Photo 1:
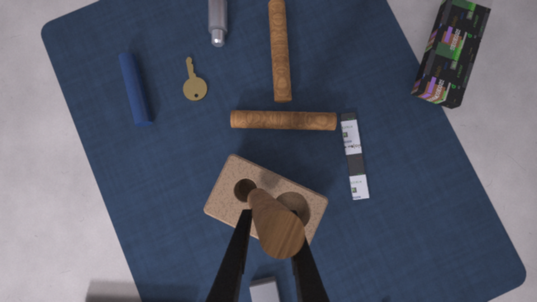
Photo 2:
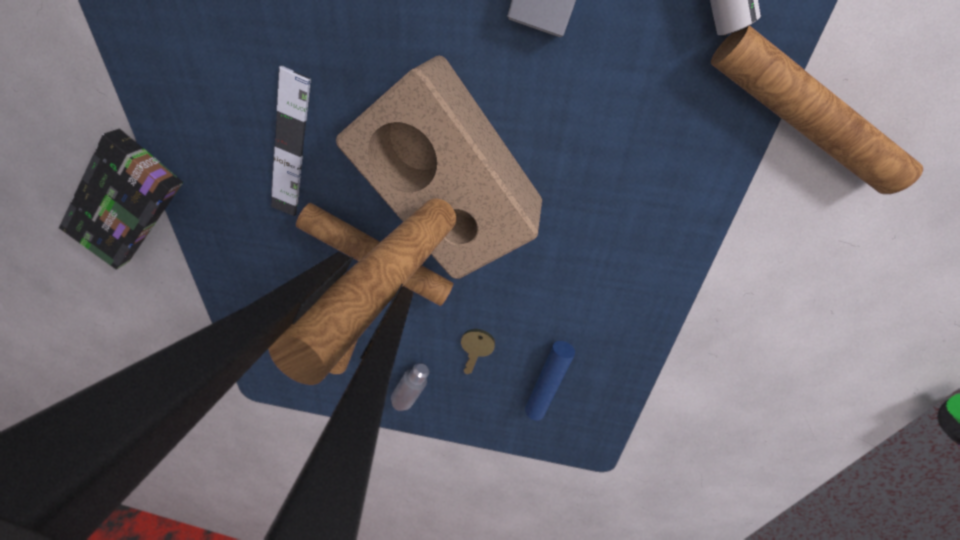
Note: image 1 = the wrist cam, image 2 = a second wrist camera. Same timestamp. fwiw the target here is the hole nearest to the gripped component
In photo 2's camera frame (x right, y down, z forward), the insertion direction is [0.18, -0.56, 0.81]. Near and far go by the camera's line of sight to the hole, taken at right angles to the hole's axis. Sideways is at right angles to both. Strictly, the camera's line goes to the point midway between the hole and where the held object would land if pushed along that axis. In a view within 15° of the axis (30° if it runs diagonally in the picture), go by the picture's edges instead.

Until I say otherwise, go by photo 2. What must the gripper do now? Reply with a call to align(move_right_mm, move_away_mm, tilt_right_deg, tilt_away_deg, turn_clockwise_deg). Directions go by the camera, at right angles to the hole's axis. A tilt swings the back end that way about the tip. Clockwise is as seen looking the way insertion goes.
align(10.4, 6.3, 8, 1, 0)
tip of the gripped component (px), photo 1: (258, 198)
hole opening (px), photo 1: (245, 190)
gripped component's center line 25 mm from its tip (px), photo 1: (261, 203)
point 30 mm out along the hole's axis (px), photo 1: (241, 194)
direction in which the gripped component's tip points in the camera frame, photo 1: [-0.13, 0.07, 0.99]
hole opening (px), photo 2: (458, 227)
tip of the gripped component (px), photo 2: (438, 216)
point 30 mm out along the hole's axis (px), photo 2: (442, 261)
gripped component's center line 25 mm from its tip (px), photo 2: (415, 239)
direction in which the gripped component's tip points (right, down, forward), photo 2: [0.29, -0.49, 0.82]
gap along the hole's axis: 8.9 mm
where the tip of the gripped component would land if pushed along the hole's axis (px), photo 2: (443, 207)
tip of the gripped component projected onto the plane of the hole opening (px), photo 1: (258, 197)
